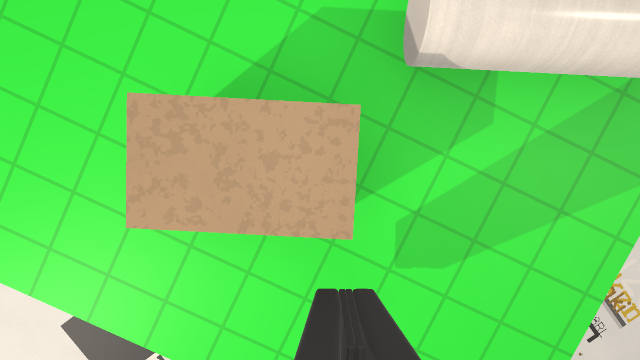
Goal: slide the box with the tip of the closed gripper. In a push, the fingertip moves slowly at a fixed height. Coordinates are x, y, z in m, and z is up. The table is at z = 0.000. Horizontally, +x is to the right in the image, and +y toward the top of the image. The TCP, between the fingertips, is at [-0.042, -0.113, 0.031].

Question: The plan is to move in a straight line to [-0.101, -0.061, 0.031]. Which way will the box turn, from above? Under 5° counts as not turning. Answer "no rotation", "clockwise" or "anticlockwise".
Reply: clockwise

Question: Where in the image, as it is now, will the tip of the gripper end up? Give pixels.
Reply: [192, 183]

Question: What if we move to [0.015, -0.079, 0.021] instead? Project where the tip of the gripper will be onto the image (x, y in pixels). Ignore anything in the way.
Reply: [480, 225]

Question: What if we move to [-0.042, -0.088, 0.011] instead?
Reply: [342, 240]

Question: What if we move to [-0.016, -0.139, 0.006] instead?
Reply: [394, 343]

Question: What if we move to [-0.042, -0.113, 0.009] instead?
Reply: [341, 292]
